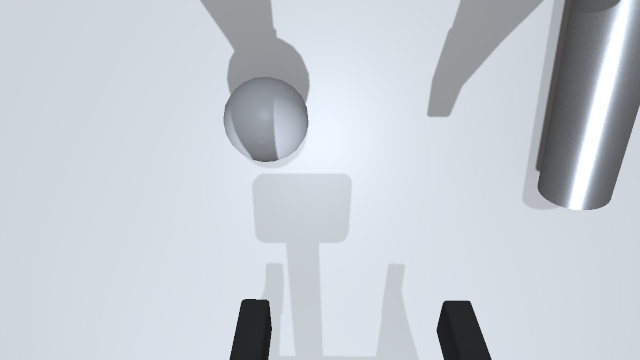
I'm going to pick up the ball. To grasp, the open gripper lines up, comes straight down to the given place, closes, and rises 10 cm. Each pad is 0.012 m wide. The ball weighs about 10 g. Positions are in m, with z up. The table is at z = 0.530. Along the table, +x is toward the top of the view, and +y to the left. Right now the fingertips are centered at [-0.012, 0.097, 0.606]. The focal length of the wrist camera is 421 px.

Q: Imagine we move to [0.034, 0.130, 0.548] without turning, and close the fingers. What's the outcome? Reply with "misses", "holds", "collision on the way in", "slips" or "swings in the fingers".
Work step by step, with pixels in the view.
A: Open fingertips: [190, 100] and [333, 100]
Their height above the table: 0.018 m
Way in: clear.
The fingers overlap it by 0.013 m from their tips.
Width at the pads: 0.030 m
Once gripped, the pads press on it about 15° from head-on.
Weight: about 10 g
Center of mass: [266, 119], 0.009 m horizontally from the middle of where it's gripped
The pads can hold that.
Answer: holds
